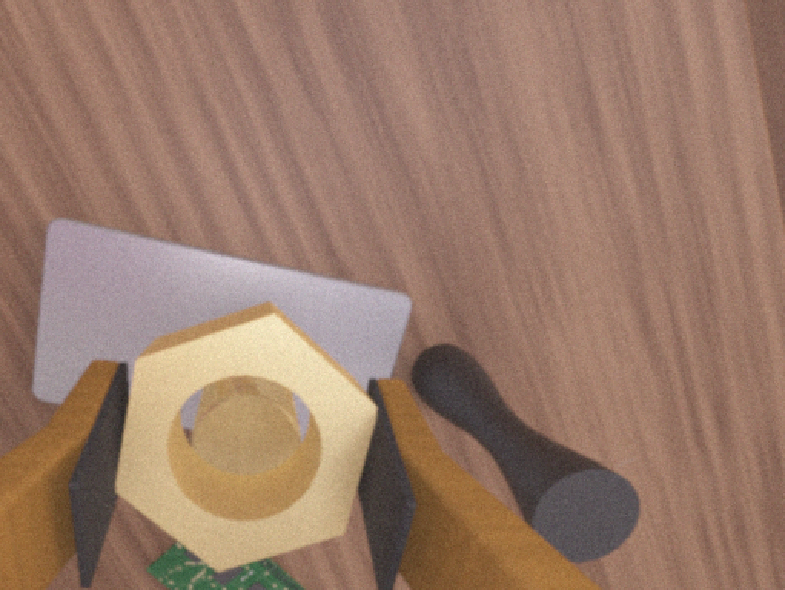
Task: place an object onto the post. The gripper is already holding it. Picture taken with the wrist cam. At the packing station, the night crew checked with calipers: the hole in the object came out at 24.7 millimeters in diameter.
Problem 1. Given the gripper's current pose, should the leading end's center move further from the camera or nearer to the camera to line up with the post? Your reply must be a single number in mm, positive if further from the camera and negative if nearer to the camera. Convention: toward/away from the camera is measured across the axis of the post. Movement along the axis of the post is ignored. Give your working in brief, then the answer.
Leading end at x=245, y=414, post at x=246, y=446
Gap along the axis ≈ 8.2 mm
Pushed straight on, it lands at x=245, y=400
Its miss has a component of 46.1 px nearer to the camera
Scale that way ≈ 4.48 px/mm
Offset = 46.1 / 4.48 = 10.3 mm
Answer: 10.3
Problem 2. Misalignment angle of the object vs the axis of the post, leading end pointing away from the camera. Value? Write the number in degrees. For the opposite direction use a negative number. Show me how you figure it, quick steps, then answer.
If it were straight, the object would be seen about 21° from end-on
It's seen about 16° from end-on
Its rear end leans 21 - 16 = 5° nearer to the camera, so its leading end points further from the camera
Answer: 5
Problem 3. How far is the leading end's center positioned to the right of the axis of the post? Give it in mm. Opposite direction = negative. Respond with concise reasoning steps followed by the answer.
Leading end at x=245, y=414, post at x=246, y=446
Gap along the axis ≈ 8.2 mm
Pushed straight on, it lands at x=245, y=400
Its miss has a component of 2.3 px to the left
Scale that way ≈ 4.82 px/mm
Offset = 2.3 / 4.82 = 0.5 mm
Answer: -0.5
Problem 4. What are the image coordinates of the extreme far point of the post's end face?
x=245, y=492
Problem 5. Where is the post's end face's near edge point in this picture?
x=247, y=398
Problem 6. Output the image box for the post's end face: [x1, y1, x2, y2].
[195, 398, 297, 492]
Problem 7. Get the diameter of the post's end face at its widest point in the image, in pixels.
103 px
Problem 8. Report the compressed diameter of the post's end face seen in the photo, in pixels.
94 px
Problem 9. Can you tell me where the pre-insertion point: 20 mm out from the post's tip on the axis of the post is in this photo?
x=245, y=491
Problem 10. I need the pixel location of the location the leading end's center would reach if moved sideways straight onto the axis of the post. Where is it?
x=246, y=463
